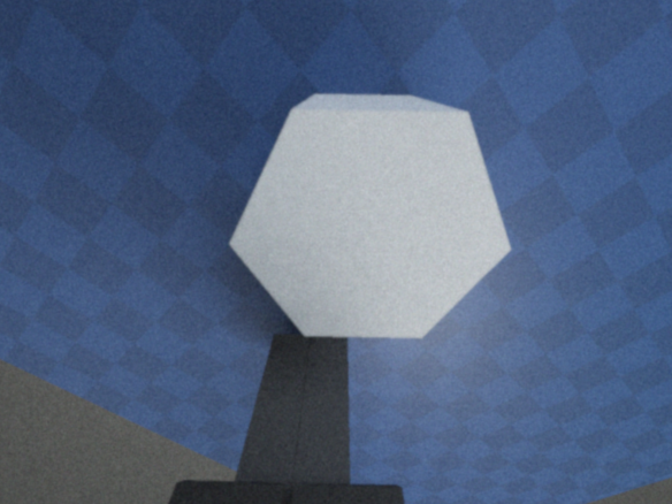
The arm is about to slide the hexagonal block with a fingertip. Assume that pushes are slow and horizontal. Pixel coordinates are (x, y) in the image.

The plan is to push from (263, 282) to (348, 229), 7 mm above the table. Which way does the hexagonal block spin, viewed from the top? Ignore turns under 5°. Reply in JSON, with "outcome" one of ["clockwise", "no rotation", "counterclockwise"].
{"outcome": "counterclockwise"}
